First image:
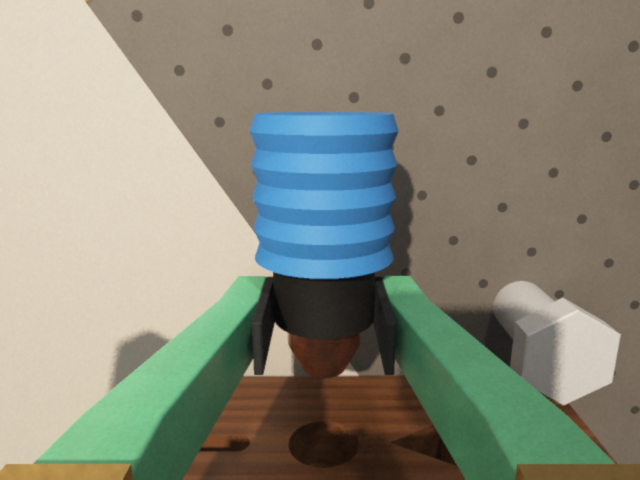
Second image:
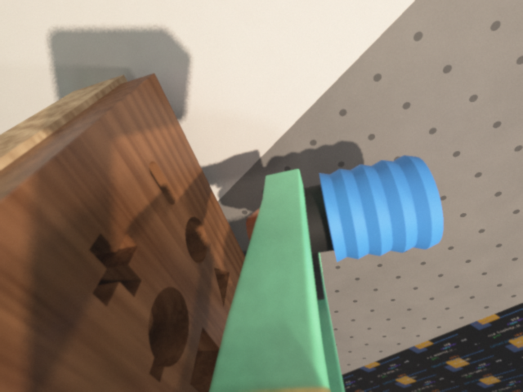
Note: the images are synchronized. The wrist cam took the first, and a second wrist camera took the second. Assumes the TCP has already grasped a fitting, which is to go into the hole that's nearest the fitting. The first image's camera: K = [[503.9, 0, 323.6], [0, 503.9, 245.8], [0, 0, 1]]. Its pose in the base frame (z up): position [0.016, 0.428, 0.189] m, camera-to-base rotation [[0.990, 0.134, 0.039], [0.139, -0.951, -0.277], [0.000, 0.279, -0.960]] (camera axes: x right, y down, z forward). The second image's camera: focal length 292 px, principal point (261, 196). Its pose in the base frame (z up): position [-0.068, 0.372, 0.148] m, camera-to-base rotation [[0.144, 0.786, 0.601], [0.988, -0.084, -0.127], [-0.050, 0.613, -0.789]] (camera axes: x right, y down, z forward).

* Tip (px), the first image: (324, 366)
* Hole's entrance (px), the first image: (323, 442)
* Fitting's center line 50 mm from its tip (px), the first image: (324, 209)
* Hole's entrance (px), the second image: (197, 239)
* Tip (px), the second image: (250, 230)
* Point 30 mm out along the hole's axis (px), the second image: (254, 229)
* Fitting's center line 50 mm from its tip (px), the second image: (358, 211)
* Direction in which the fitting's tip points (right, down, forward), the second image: [-0.96, 0.19, 0.21]
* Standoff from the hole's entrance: 27.8 mm
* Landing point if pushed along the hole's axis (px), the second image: (197, 240)
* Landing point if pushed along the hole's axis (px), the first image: (324, 442)

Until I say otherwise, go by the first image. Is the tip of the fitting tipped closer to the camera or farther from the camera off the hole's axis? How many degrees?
0°
